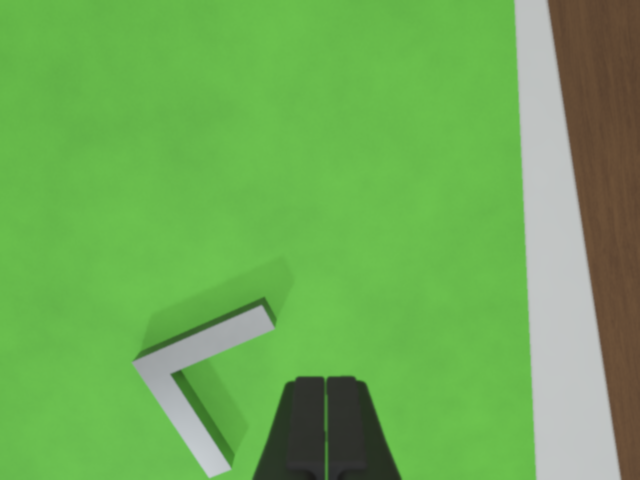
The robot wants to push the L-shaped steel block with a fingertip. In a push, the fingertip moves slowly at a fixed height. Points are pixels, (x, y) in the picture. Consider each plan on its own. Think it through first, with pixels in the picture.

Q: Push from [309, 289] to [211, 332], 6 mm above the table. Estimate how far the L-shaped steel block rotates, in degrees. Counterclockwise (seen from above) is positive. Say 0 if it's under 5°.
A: Center of mass: [199, 379]
Looking along the push, its line passes 24 mm right of the center of mass.
Pushing on the right turns it counterclockwise.
Answer: 18

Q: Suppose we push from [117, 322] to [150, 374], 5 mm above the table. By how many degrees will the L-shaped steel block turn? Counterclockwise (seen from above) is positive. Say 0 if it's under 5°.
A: Center of mass: [199, 379]
Looking along the push, its line passes 25 mm right of the center of mass.
Pushing on the right turns it counterclockwise.
Answer: 18
